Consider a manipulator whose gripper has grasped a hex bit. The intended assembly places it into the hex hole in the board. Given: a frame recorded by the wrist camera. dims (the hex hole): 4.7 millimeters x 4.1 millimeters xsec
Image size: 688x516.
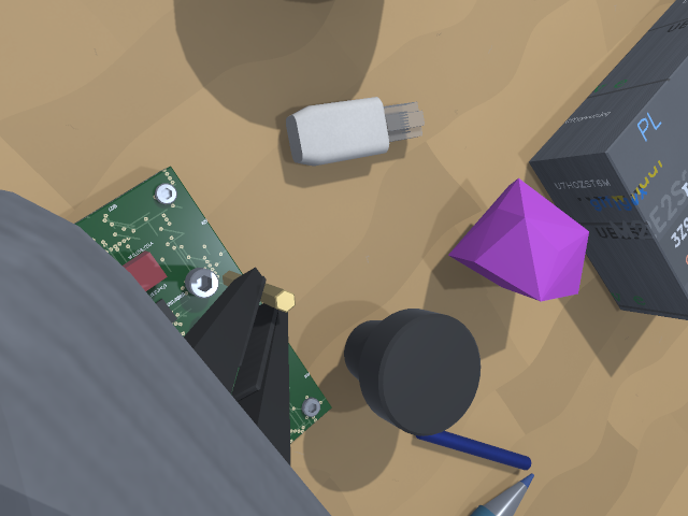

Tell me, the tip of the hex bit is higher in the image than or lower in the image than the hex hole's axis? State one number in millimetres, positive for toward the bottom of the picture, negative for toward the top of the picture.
-2
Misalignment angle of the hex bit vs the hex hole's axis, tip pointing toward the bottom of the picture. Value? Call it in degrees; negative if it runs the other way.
-0.1
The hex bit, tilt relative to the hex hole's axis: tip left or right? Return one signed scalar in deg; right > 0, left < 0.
2.8
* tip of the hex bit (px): [230, 278]
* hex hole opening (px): [204, 283]
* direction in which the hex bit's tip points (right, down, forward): [-0.40, -0.06, 0.91]
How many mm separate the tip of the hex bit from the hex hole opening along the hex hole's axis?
Can't tell exactly when looking along the axis: roughly 0 to 15 mm. A side view would settle it.
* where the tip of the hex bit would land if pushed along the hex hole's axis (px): [219, 275]
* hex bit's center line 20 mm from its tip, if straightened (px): [254, 286]
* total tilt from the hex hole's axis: 2.8 degrees
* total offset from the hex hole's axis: 4 mm
